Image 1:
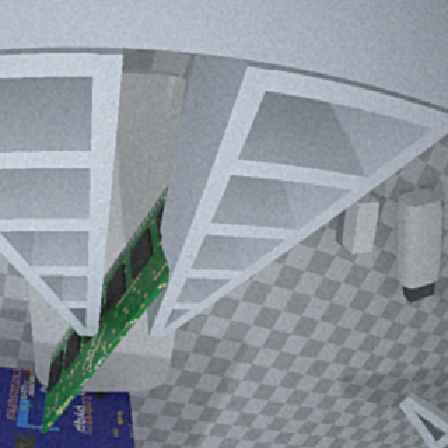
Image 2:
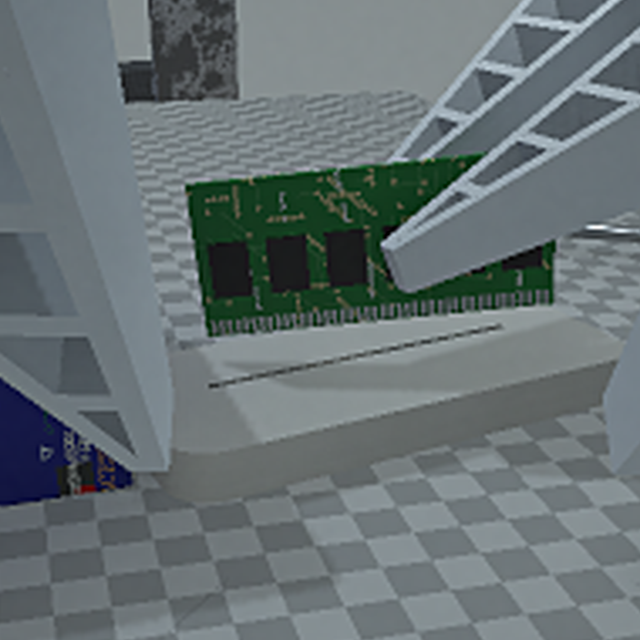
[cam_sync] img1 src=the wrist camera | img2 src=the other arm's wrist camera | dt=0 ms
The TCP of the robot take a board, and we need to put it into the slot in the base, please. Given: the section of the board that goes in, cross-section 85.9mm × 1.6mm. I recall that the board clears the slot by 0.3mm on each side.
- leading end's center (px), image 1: (108, 273)
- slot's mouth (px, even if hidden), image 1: (96, 261)
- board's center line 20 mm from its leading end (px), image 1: (107, 312)
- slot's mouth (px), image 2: (364, 354)
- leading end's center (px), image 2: (379, 319)
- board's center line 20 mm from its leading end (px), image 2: (374, 240)
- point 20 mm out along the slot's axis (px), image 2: (367, 278)
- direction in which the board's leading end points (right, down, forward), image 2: [0.10, 0.86, 0.50]
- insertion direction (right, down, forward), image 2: [0.00, 0.86, 0.52]
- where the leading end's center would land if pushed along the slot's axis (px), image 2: (377, 358)
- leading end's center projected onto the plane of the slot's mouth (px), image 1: (107, 258)
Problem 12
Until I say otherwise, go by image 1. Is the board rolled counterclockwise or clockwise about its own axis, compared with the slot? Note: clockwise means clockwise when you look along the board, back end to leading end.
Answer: clockwise
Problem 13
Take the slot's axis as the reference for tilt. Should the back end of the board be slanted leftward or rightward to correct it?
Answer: It should be slanted rightward.
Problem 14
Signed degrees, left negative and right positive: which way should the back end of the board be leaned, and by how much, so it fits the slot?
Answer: +4°
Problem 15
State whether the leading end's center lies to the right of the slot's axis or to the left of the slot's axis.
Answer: right
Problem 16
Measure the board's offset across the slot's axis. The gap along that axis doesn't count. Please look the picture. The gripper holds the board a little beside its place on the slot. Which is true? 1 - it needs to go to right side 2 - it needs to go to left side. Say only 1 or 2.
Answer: 2
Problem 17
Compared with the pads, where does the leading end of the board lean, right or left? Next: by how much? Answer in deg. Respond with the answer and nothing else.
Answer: 3 deg right
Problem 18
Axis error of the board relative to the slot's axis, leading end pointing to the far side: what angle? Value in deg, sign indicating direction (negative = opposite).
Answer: -4
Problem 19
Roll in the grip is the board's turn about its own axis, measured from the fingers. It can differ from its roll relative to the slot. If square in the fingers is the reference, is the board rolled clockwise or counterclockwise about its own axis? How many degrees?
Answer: 27 deg clockwise
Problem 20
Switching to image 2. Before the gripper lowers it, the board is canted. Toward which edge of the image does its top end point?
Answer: Left
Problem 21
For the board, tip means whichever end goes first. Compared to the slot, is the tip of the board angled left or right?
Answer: Right.
